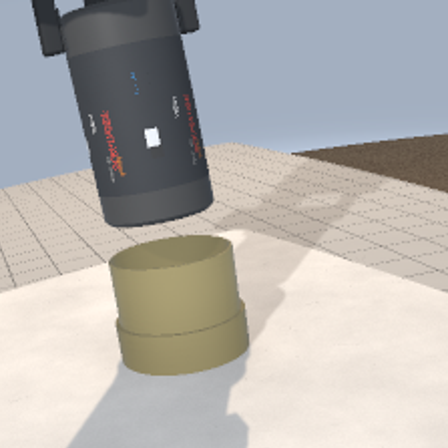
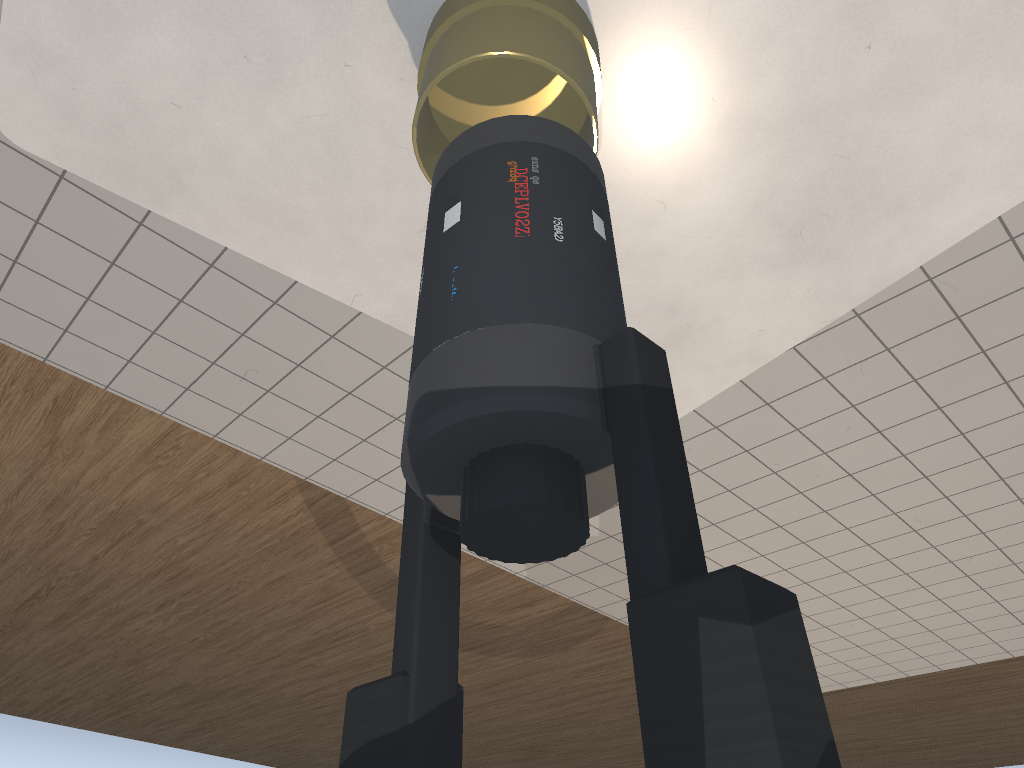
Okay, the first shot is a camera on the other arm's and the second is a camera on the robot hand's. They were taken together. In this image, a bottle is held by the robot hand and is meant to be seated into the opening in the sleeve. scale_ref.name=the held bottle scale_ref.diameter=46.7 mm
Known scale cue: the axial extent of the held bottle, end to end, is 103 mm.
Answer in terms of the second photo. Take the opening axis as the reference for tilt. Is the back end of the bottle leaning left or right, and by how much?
Right, 3°
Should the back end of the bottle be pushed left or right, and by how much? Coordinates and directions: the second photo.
Left, 3°
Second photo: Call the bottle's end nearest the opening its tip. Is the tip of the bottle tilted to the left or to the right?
The tip is tilted to the left.
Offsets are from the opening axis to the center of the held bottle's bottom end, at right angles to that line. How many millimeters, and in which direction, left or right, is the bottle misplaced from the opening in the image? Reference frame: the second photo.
4.5 mm, right
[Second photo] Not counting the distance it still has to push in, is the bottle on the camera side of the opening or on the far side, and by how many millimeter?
On the far side, 3.8 mm.
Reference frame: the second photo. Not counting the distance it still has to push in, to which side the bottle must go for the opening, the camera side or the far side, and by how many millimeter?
To the camera side, 3.8 mm.
